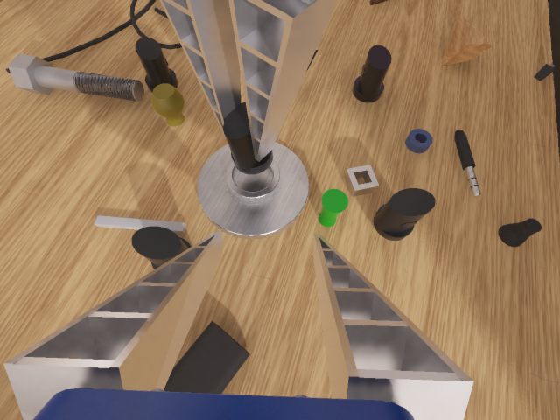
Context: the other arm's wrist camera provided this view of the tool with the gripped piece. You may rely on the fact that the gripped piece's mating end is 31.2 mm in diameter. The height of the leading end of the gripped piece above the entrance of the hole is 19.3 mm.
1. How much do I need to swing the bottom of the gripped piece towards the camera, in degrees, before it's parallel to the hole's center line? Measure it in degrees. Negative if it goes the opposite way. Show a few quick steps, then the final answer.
Bottom at x=253, y=158
30 mm back along its center line: x=245, y=132
If it were straight, that would be at x=251, y=133
The difference has a component of 1.8 px farther from the camera
At about 1.16 px/mm, that's 1.8 / 1.16 = 1.6 mm
Its upper end leans asin(1.6 / 30) = 3° that way, so its bottom points closer to the camera
=> -3
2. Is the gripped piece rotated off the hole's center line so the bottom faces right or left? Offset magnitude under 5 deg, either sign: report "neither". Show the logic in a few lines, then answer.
Bottom at x=253, y=158
30 mm back along its center line: x=245, y=132
If it were straight, that would be at x=251, y=133
The difference has a component of 5.0 px left
At about 1.46 px/mm, that's 5.0 / 1.46 = 3.4 mm
Its upper end leans asin(3.4 / 30) = 7° that way, so its bottom points right
=> right
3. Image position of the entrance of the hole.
x=252, y=173
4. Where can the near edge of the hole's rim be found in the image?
x=254, y=191
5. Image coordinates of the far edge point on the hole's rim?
x=251, y=157
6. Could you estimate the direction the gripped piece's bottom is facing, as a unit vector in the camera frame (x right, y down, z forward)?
[0.10, 0.45, 0.89]
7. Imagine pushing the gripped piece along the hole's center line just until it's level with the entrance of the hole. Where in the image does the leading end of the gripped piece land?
x=255, y=172
